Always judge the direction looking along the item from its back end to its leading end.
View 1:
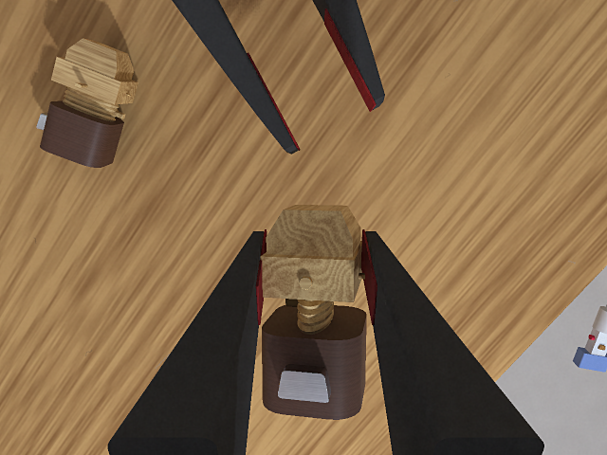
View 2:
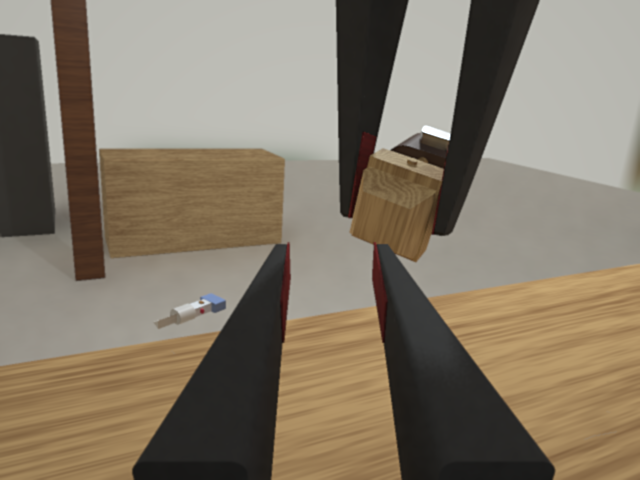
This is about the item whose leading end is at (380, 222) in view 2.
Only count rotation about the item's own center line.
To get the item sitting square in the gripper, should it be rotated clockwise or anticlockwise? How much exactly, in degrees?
11.5° clockwise
